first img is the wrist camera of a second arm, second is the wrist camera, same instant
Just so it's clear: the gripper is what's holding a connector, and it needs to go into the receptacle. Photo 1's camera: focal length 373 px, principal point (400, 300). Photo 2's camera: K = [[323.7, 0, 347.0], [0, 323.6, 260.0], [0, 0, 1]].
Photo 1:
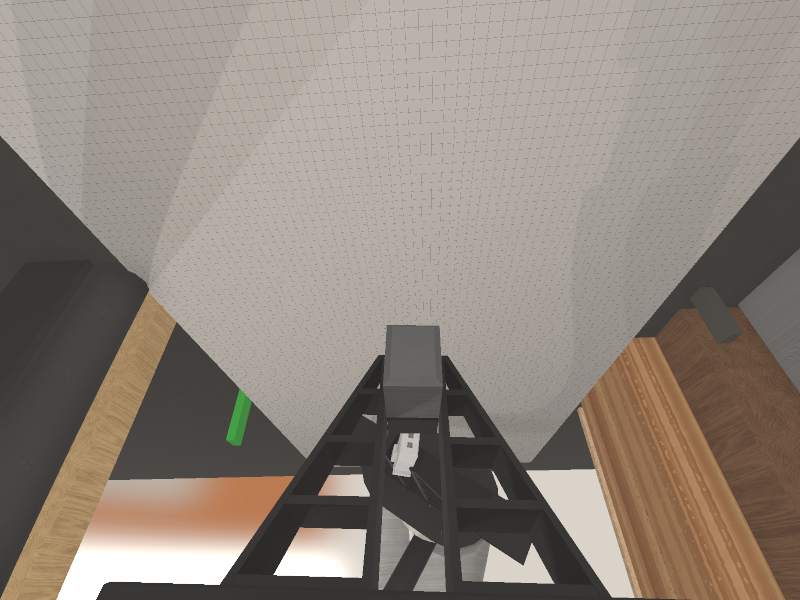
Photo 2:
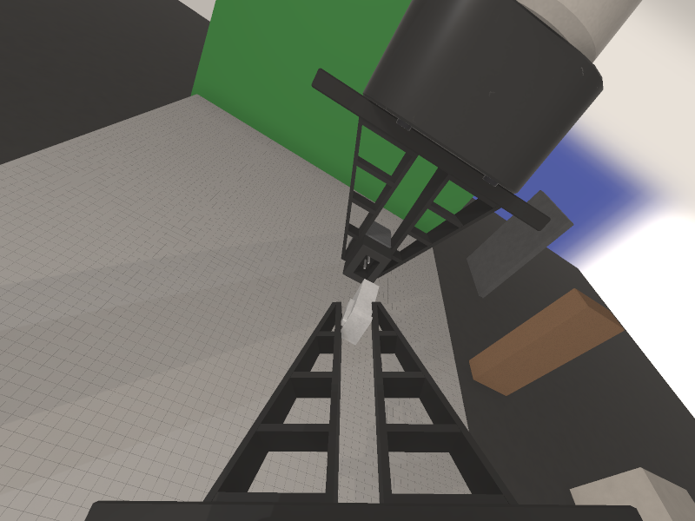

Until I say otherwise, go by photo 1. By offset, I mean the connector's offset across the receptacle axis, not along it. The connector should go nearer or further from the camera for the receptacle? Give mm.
Further, 2.7 mm.
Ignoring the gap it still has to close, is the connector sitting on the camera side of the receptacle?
Yes
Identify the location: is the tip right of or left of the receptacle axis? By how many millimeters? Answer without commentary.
Left, 0.7 mm
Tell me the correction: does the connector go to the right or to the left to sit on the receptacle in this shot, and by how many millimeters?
To the right, 0.7 millimeters
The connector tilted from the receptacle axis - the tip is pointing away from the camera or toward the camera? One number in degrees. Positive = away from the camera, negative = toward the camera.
-0.9
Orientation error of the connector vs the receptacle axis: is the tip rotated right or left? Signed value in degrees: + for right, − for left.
8.0
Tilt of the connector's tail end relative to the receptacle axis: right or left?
Left
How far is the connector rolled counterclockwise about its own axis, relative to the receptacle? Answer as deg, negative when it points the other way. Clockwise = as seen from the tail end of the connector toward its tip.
5.5
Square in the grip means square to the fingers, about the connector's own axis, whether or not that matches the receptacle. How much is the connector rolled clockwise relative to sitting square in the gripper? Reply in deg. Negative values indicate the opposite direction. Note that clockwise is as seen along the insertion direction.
25.8
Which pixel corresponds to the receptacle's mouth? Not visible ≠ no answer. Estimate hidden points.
(412, 405)
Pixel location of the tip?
(410, 440)
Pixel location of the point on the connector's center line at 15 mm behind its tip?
(404, 455)
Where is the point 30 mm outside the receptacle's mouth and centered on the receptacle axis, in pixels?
(412, 444)
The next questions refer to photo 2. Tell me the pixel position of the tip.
(366, 291)
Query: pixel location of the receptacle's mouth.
(366, 267)
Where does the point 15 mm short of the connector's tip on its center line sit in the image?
(357, 319)
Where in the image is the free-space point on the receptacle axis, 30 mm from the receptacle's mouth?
(361, 320)
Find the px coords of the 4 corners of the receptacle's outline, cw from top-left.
(366, 254), (380, 262), (366, 279), (353, 272)
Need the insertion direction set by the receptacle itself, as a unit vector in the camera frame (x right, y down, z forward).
[0.10, -0.53, 0.84]
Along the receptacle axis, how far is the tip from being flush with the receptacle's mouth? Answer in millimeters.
18.7 mm
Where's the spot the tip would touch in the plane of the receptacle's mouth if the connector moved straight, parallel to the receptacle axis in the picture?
(368, 262)
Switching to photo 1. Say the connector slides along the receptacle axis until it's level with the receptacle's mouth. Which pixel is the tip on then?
(410, 414)
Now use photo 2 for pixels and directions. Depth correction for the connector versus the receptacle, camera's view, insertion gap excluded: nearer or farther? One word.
farther
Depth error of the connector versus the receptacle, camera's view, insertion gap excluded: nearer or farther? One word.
nearer
